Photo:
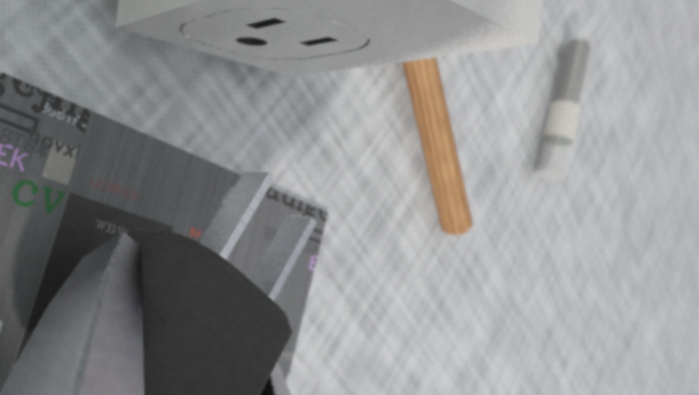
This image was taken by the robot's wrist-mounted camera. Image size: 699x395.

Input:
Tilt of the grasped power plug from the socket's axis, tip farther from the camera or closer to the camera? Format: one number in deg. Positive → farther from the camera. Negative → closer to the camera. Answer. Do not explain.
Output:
22

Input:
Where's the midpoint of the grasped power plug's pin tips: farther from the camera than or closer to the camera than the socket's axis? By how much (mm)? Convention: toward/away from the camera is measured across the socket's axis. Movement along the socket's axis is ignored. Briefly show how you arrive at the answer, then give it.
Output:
Tip at [262, 194], socket at [272, 37]
Gap along the axis ≈ 28.2 mm
Pushed straight in, it lands at [276, 38]
Its miss has a component of 1.3 px farther from the camera
Scale that way ≈ 1.47 px/mm
Offset = 1.3 / 1.47 = 0.9 mm
Answer: 0.9 mm farther

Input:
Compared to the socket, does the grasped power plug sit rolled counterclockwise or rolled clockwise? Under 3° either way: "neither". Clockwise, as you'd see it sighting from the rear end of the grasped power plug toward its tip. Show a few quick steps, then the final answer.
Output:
Across its tip, its midline runs from [237, 169] to [284, 217]
Matched to the socket, that would run from [237, 169] to [284, 217]
So it's rolled about 0°
Answer: neither

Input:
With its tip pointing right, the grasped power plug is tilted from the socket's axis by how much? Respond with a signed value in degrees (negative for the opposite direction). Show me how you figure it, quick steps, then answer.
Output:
Tip at [262, 194]
30 mm back along its center line: [173, 344]
If it were straight, that would be at [245, 364]
The difference has a component of 71.0 px left
At about 5.95 px/mm, that's 71.0 / 5.95 = 11.9 mm
Its rear end leans asin(11.9 / 30) = 23° that way, so its tip points right
Answer: 23
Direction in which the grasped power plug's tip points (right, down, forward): [0.49, -0.79, 0.38]
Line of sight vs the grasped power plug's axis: 69°
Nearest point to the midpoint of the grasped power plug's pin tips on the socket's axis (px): [257, 193]
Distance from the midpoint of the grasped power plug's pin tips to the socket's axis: 1.2 mm
